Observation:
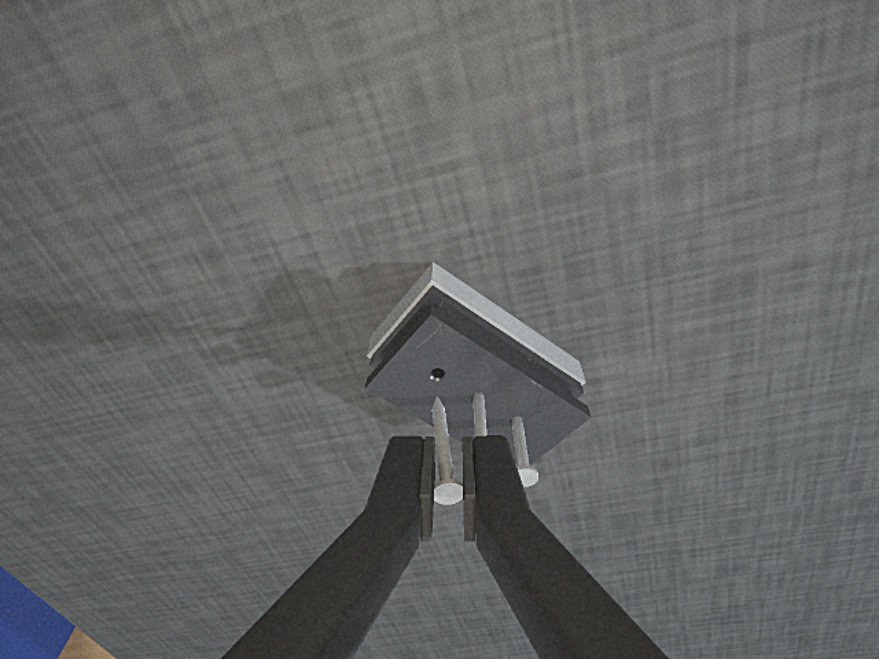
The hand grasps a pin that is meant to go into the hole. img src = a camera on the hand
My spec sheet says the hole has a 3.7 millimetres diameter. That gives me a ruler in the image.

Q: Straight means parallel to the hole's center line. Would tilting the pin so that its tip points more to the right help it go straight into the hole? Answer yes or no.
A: yes

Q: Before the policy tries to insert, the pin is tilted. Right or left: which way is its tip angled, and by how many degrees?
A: Left, 6.0 degrees
